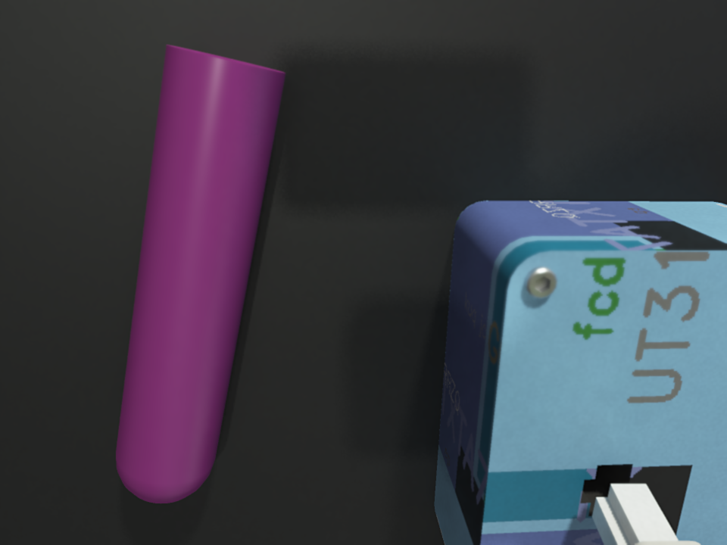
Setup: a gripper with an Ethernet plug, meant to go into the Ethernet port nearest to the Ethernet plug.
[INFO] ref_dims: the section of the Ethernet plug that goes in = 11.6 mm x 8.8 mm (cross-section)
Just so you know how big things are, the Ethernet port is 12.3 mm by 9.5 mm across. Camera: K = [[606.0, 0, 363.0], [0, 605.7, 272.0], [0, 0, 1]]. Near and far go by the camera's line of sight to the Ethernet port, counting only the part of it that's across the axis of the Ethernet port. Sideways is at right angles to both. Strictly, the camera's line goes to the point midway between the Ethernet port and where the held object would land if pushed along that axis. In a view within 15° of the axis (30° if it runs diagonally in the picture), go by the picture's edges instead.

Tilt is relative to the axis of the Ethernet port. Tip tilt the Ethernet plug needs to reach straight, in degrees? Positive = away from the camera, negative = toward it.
+2.0°

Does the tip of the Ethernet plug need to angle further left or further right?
Further left

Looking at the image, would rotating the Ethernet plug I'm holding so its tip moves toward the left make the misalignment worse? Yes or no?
No

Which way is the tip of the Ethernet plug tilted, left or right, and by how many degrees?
Right, 7.5 degrees
